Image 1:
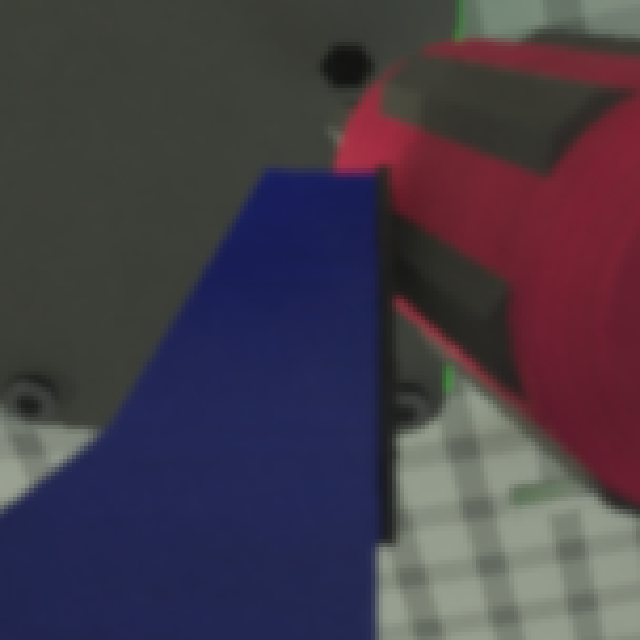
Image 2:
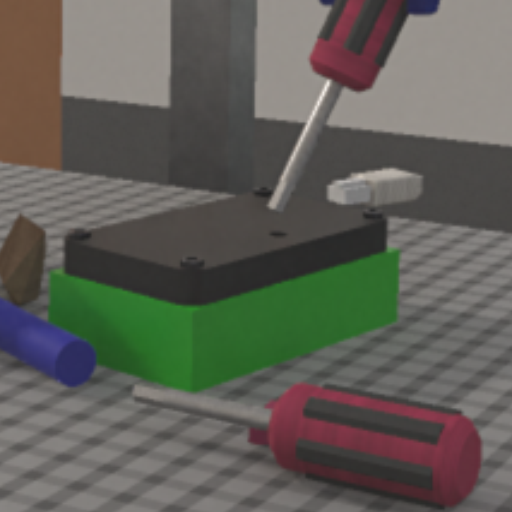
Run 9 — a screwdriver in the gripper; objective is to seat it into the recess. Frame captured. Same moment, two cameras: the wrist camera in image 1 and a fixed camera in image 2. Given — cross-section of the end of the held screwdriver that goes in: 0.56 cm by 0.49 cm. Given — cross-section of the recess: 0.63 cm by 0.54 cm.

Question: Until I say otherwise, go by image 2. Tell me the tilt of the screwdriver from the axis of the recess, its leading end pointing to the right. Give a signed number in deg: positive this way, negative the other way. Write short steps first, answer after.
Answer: Leading end at [274, 211]
50 mm back along its center line: [343, 66]
If it were straight, that would be at [278, 52]
The difference has a component of 65.5 px to the right
At about 3.22 px/mm, that's 65.5 / 3.22 = 20.3 mm
Its rear end leans asin(20.3 / 50) = 24° that way, so its leading end points to the left
Answer: -24
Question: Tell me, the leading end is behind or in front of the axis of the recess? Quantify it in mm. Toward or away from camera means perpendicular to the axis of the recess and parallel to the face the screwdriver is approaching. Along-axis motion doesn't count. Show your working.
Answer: Image 2: leading end at [274, 211], recess at [278, 234]
Image 1: leading end at [350, 123], recess at [347, 67]
Let g be the gap along the axis, d the offset away from image 2's camera, and s the offset to the right in image 2
s ≈ -1.4 mm
In image 2 it looks 7.2 mm out along the axis: 0.97 g + 0.24 d = 7.2
In image 1 it looks 6.0 mm out along the axis: 0.44 g - 0.67 d - 0.59 s = 6.0
Solving: g = 8.0 mm, d = -2.4 mm
Answer: In front, 2.4 mm
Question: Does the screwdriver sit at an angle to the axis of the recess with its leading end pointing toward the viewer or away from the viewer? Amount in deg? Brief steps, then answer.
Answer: If it were straight, the screwdriver would be seen about 77° from end-on
It's seen about 87° from end-on
Its rear end leans 87 - 77 = 10° away from the viewer, so its leading end points toward the viewer
Answer: Toward, 10°
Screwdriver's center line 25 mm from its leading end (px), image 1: [406, 149]
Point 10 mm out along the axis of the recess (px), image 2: [279, 203]
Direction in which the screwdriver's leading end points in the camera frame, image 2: [-0.43, 0.90, 0.00]
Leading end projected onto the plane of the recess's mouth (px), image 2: [274, 235]
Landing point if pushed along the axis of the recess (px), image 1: [351, 89]
